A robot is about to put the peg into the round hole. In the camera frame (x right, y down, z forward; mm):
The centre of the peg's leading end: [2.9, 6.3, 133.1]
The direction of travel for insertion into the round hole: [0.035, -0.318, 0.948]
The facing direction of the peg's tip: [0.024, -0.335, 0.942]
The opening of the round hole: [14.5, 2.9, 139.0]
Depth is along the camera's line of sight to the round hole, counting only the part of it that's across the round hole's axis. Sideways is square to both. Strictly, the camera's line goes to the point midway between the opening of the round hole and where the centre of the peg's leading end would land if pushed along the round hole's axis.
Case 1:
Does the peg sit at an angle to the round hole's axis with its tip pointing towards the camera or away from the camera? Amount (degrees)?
Towards, 1°
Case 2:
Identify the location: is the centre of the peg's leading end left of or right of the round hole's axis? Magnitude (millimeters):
Left, 11.4 mm
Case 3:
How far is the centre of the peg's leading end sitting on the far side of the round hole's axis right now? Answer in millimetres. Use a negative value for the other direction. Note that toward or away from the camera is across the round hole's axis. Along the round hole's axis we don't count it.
0.3
